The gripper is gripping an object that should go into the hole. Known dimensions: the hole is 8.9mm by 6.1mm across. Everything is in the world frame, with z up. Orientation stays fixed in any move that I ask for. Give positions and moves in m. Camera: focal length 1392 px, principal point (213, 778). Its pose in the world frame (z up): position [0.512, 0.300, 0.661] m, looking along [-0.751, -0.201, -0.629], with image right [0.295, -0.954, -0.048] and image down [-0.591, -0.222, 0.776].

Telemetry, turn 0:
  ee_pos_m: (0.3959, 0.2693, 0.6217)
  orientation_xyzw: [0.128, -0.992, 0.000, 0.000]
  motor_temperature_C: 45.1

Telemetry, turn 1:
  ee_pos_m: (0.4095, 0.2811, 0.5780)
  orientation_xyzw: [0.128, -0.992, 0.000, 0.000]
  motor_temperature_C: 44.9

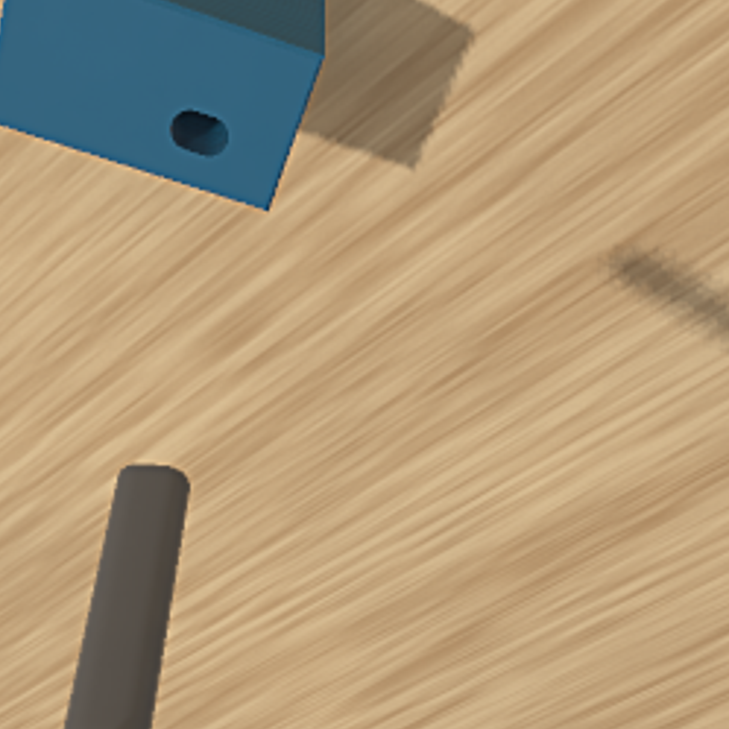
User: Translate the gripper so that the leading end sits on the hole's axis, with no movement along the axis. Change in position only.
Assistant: (0.0034, -0.0001, 0.0000)
